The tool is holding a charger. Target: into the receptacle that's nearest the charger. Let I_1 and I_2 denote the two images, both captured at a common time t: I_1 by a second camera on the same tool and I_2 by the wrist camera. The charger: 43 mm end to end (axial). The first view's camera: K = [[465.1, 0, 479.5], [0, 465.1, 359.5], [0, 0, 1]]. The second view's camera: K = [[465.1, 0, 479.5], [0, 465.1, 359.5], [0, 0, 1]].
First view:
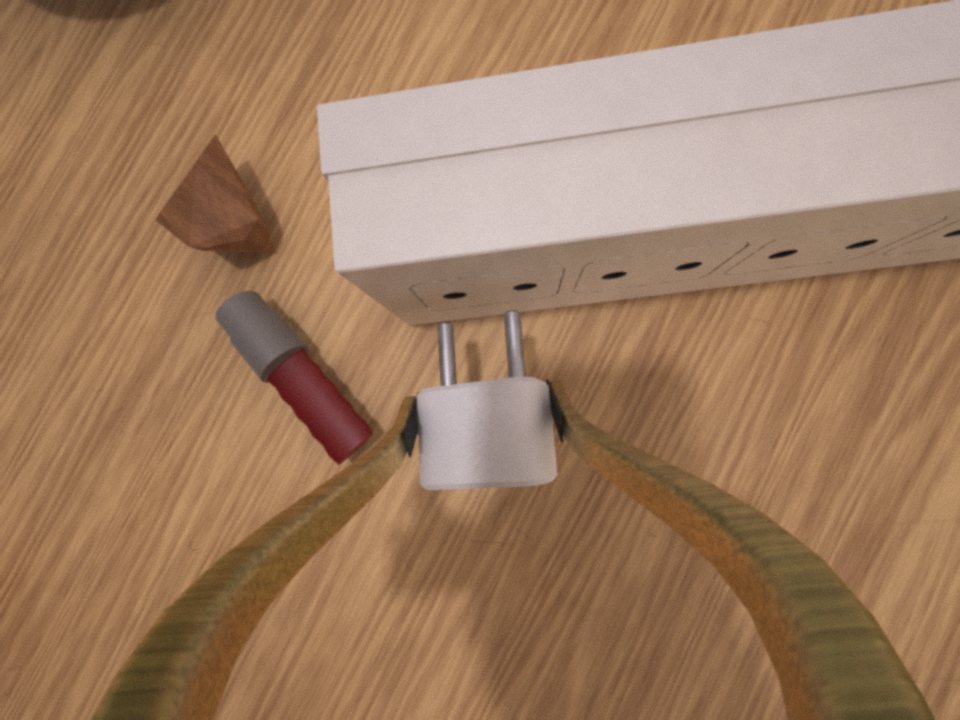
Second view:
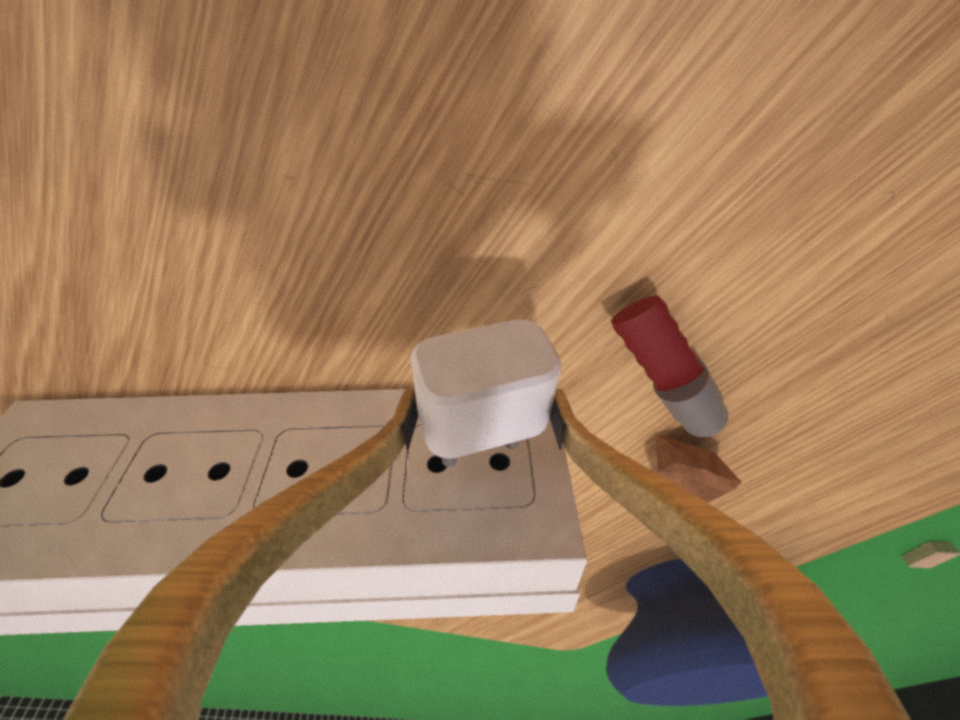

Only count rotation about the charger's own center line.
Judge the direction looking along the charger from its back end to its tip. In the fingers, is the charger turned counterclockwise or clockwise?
Counterclockwise
